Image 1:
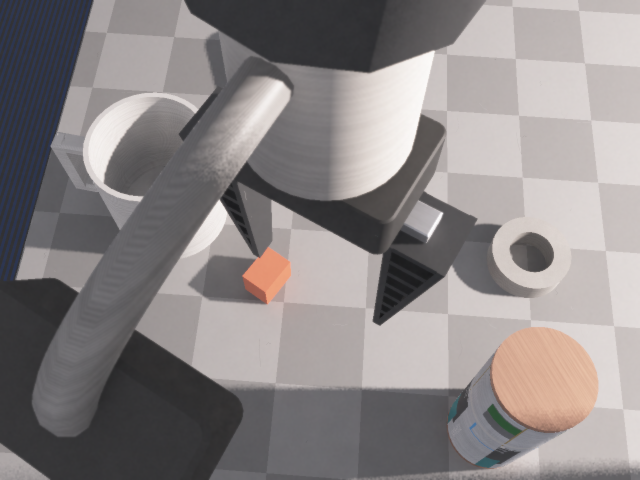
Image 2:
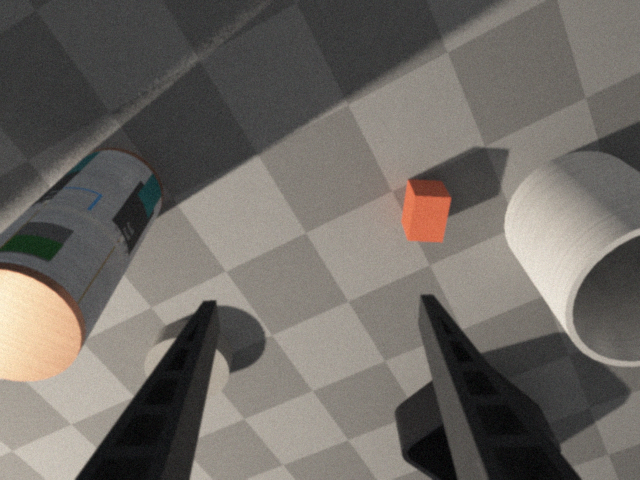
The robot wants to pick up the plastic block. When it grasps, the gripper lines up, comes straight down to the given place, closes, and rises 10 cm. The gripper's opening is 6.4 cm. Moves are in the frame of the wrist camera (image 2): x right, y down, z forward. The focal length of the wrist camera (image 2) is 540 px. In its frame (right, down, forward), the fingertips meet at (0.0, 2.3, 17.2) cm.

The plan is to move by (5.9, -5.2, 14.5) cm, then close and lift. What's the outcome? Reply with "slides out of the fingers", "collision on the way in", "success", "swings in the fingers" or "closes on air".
success

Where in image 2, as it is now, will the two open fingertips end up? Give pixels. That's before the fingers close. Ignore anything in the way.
(365, 191) and (474, 188)

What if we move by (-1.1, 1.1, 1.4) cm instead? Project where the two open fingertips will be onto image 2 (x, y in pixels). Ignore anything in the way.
(194, 340) and (379, 334)

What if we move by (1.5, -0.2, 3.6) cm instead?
(274, 295) and (440, 290)

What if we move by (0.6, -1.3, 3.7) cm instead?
(252, 269) and (417, 264)

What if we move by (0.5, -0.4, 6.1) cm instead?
(257, 287) and (405, 282)

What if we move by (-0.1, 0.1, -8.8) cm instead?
(106, 400) and (514, 388)

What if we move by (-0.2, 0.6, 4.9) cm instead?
(236, 313) and (392, 309)

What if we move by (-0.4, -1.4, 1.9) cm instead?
(216, 267) and (396, 262)

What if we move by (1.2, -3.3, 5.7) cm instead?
(272, 219) and (423, 215)
